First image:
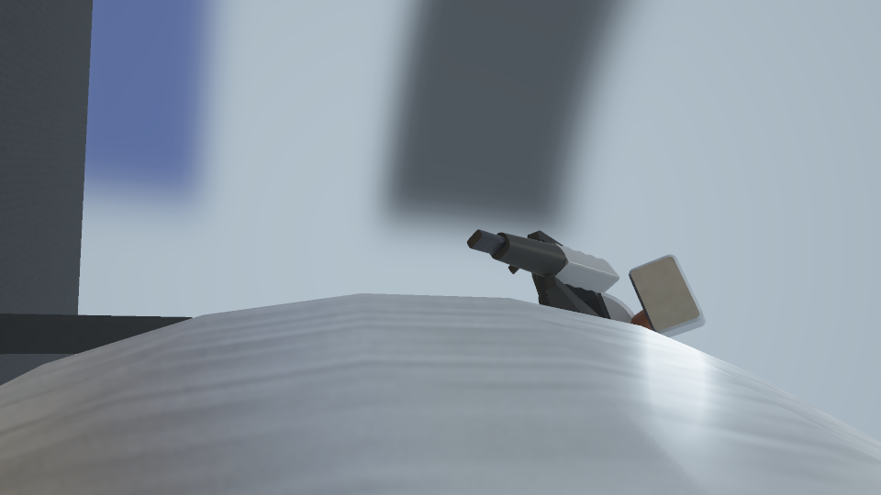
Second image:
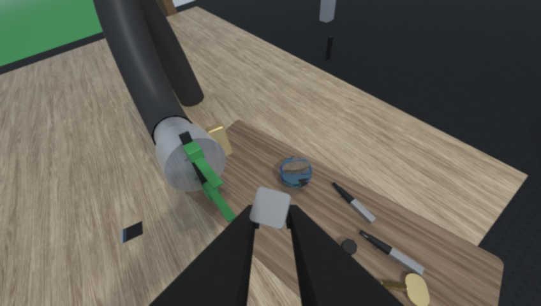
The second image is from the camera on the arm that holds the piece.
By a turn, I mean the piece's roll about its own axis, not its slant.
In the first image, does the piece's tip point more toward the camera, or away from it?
toward
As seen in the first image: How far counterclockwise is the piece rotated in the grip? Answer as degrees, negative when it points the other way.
16
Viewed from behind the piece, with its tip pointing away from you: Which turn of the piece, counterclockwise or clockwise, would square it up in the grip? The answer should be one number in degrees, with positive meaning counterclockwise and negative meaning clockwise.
16
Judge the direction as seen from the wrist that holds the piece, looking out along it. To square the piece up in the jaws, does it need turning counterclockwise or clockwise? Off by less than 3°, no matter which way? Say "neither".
counterclockwise
